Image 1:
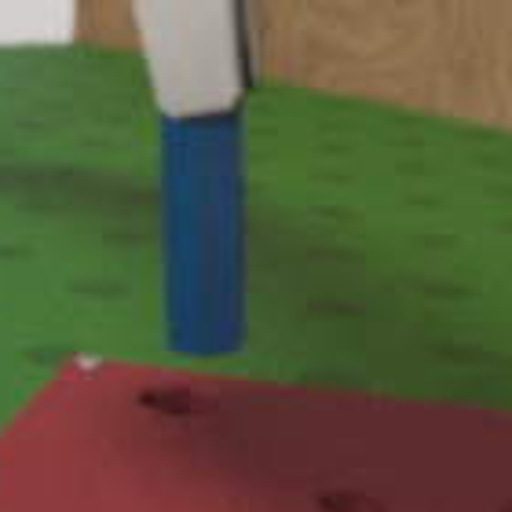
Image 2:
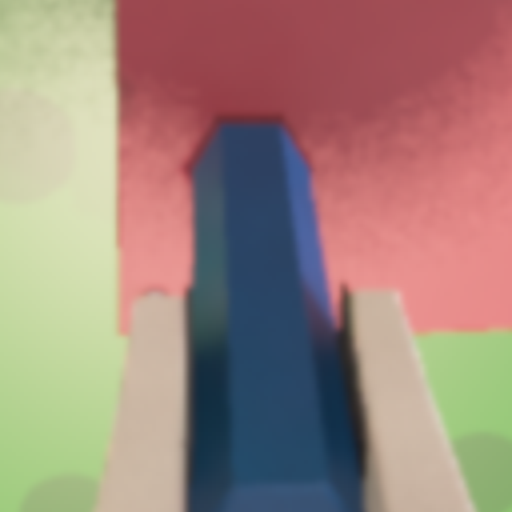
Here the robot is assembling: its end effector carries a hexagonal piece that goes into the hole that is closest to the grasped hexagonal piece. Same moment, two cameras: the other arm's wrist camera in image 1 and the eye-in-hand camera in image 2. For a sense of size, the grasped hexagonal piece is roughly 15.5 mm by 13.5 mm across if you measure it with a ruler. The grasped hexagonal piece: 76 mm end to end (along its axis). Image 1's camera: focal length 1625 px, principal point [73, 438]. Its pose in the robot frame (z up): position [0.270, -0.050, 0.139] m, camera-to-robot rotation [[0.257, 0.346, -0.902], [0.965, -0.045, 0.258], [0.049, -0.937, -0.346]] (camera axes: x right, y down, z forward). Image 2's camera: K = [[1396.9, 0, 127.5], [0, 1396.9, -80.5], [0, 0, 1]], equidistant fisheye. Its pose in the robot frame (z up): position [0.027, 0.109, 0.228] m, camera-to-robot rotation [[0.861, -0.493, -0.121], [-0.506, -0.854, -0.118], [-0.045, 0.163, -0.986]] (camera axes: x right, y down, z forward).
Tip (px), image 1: [206, 346]
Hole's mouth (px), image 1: [181, 399]
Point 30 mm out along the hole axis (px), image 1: [193, 241]
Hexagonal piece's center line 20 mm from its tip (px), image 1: [204, 239]
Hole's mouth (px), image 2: [246, 169]
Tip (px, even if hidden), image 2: [250, 168]
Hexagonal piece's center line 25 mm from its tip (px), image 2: [258, 260]
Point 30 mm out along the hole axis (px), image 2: [255, 252]
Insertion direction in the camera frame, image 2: [0.05, -0.16, 0.99]
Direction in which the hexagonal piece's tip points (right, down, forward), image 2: [0.05, -0.26, 0.96]
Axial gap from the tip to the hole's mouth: 11 mm
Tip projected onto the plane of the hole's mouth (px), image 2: [247, 143]
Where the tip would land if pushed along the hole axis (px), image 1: [202, 402]
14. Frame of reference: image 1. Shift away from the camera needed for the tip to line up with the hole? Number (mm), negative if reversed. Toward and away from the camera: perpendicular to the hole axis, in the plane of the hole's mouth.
1
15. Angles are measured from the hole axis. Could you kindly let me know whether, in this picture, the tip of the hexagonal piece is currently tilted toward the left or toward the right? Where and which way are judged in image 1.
The tip is tilted toward the right.
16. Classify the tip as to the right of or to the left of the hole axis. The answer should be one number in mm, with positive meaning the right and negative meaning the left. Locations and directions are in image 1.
4
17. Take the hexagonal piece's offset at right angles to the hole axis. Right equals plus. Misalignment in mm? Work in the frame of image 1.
4 mm
